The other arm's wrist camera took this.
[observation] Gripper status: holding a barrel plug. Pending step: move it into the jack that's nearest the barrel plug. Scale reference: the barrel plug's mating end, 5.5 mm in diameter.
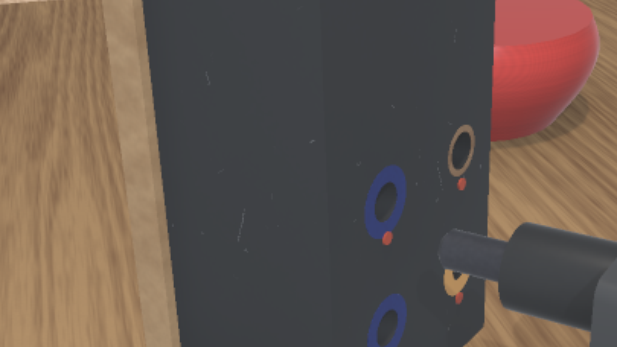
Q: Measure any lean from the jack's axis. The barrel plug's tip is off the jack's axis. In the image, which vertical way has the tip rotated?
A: Down

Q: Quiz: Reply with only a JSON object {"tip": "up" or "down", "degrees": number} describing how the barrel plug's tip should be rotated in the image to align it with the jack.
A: {"tip": "up", "degrees": 2}

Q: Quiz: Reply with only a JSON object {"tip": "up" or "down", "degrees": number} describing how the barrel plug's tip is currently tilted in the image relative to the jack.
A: {"tip": "down", "degrees": 2}

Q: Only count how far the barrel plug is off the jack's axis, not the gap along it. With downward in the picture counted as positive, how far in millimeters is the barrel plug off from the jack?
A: +4 mm

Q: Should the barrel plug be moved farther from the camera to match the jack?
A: Yes
